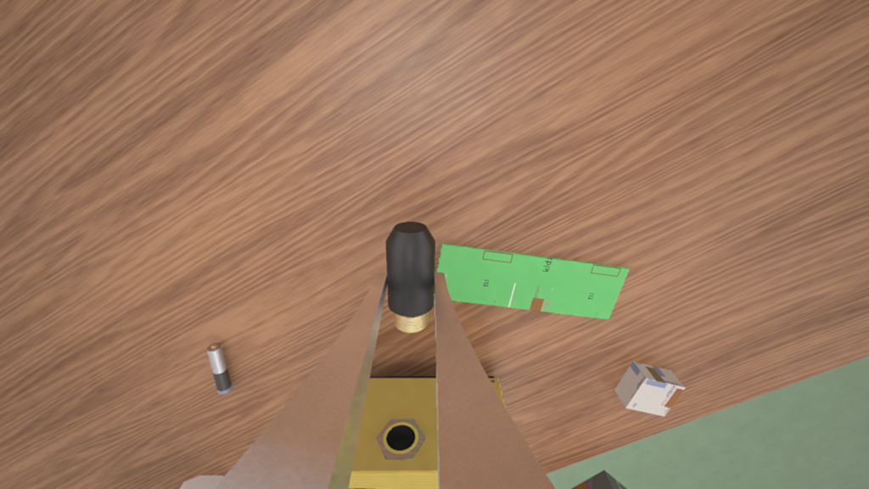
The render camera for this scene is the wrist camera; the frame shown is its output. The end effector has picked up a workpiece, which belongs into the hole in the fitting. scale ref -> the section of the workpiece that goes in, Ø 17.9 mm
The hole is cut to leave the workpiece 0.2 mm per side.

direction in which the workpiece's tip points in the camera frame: [-0.02, 0.92, 0.40]
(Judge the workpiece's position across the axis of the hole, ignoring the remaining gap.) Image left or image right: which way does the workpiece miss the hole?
Image right
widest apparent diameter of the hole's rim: 30 px
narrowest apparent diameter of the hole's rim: 25 px
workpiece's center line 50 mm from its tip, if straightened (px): [409, 238]
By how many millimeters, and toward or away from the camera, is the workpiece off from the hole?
2.8 mm toward the camera.
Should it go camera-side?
No.
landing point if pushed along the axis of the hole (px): [413, 440]
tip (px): [411, 326]
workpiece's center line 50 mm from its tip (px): [410, 238]
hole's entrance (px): [400, 437]
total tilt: 1°
